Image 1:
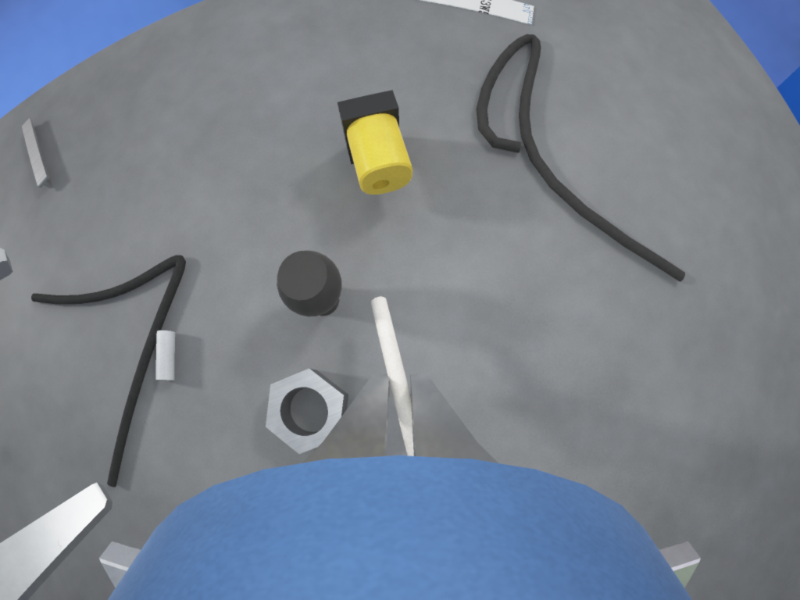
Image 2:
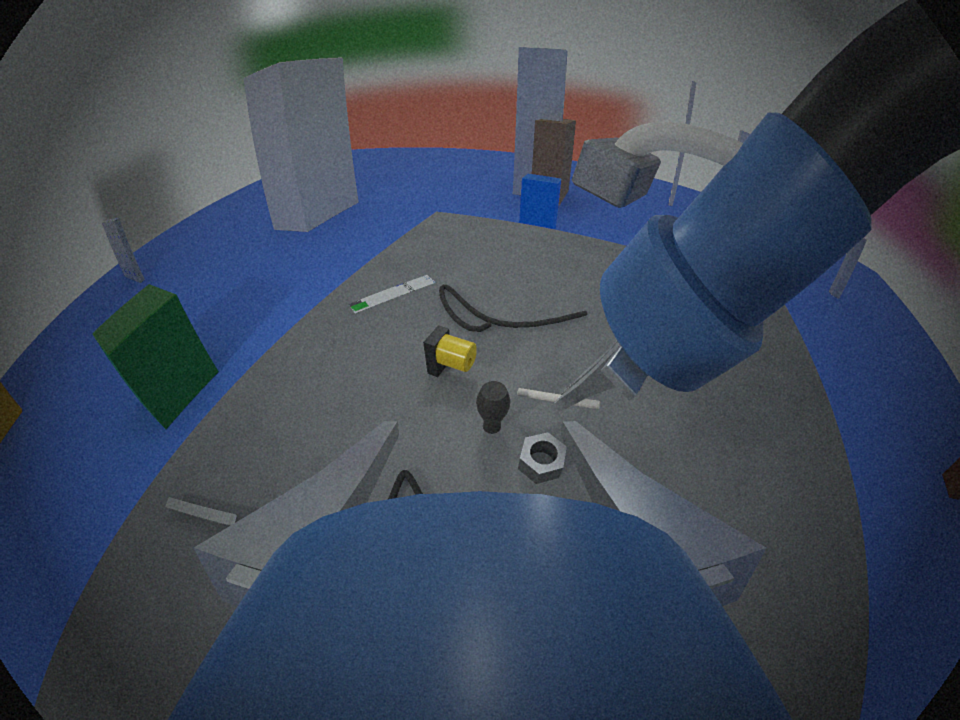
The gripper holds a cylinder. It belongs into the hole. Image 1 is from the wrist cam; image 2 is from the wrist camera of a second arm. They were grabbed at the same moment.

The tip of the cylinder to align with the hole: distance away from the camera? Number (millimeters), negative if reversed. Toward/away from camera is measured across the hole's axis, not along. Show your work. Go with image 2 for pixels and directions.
Image 2: tip at [518, 391], hole at [469, 362]
Image 1: tip at [378, 300], hole at [380, 184]
Let g be the gap along the axis, d the offset away from image 2's camera, and s the offset downward in image 2
s ≈ 10.6 mm
In image 2 it looks 45.2 mm out along the axis: 0.95 g + 0.33 d - 0.01 s = 45.2
In image 1 it looks -13.9 mm across the axis (right is positive): 0.6 d - 0.8 s = -13.9
Solving: g = 50.8 mm, d = -9.0 mm
Answer: 9.0

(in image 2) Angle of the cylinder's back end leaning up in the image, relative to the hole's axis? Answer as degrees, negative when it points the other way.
9

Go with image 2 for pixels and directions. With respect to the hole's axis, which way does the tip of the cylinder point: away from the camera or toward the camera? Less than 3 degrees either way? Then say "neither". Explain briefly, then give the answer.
If it were straight, the cylinder would be seen about 80° from end-on
It's seen about 69° from end-on
Its back end leans 80 - 69 = 11° toward the camera, so its tip points away from the camera
Answer: away
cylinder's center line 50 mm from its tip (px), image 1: [407, 418]
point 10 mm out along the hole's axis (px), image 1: [386, 203]
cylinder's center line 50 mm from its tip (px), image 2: [578, 401]
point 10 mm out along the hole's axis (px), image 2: [479, 365]
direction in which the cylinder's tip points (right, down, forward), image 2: [-0.87, -0.12, 0.48]
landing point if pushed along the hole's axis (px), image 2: [462, 372]
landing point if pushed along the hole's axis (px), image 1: [350, 192]
